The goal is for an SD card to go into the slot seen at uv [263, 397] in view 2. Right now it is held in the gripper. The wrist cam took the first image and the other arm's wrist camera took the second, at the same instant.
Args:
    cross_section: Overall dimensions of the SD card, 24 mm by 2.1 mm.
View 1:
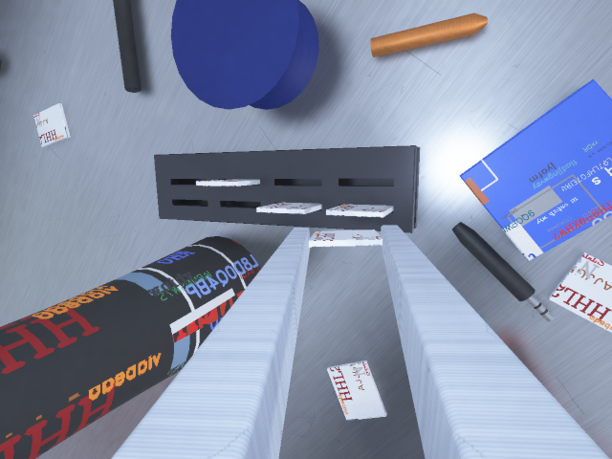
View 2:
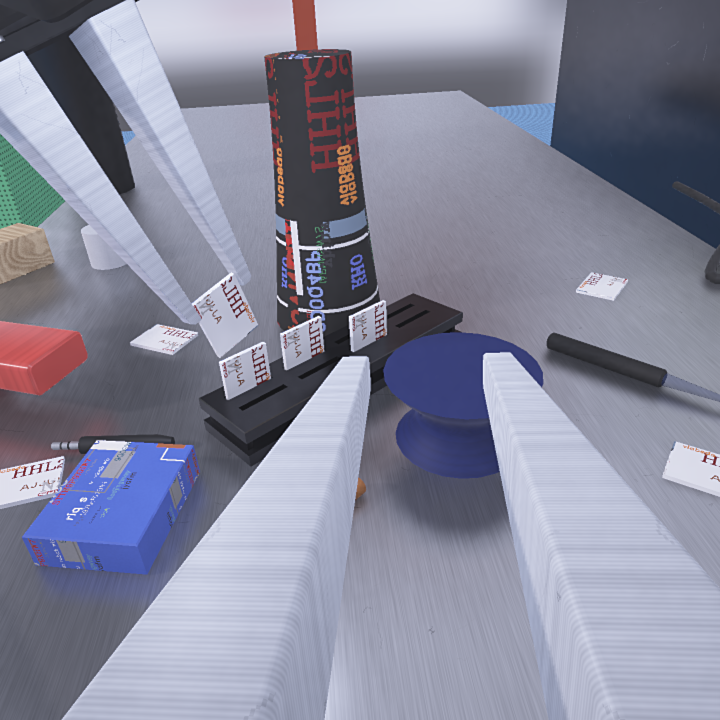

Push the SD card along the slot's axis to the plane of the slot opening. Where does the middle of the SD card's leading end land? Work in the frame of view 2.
(244, 378)
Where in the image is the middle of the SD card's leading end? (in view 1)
(344, 232)
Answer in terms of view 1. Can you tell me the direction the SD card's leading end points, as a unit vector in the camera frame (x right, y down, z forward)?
[0.11, -0.09, 0.99]
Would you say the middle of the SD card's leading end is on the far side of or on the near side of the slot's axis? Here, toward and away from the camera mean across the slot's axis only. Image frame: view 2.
far side
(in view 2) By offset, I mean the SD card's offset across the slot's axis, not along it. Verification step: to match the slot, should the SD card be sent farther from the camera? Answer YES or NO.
NO
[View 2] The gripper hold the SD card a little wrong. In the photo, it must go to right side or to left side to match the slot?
Right side
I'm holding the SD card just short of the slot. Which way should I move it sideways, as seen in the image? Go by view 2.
Right.
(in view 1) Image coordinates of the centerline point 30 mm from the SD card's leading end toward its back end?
(345, 242)
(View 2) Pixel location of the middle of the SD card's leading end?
(238, 340)
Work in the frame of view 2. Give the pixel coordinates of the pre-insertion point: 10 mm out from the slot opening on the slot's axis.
(260, 378)
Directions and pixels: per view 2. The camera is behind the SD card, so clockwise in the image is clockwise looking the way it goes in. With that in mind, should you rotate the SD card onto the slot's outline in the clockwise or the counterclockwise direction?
Rotate it in the clockwise direction.
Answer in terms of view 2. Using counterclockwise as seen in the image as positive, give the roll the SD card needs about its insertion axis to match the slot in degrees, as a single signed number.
-2
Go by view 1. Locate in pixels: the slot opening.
(365, 182)
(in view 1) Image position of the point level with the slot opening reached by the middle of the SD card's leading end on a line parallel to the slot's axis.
(358, 225)
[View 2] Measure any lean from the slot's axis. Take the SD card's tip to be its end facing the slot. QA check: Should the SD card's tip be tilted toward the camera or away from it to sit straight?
The tip should be tilted 13° toward the camera.
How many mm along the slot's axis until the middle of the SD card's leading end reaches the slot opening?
20.6 mm
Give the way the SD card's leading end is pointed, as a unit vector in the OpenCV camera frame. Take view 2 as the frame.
[0.20, 0.66, 0.72]
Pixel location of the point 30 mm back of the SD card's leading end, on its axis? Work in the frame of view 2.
(213, 292)
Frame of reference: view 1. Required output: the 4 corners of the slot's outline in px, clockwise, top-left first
(338, 178), (394, 178), (393, 186), (338, 186)
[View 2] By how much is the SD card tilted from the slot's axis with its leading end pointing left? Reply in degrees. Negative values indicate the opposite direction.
-13
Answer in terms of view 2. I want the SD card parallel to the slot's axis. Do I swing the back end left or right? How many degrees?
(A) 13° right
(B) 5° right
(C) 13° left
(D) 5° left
A
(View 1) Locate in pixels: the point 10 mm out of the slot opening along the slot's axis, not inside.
(359, 183)
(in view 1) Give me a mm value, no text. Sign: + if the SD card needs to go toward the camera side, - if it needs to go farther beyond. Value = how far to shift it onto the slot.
10.3
